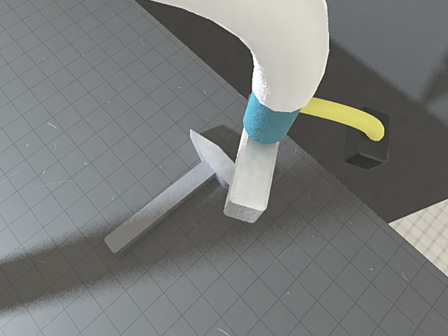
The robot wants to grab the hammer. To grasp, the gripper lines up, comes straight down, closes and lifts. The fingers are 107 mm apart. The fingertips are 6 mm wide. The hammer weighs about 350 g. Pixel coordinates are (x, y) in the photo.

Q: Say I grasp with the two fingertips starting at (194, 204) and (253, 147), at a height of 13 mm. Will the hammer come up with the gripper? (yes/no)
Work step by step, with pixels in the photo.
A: Way in: clear.
The fingers overlap it by 10 mm from their tips.
Width at the pads: 23 mm
Once gripped, the pads press on it about 5° from head-on.
Weight: about 350 g
Center of mass: (213, 167), 18 mm horizontally from the middle of where it's gripped
The pads can hold that.
Answer: yes
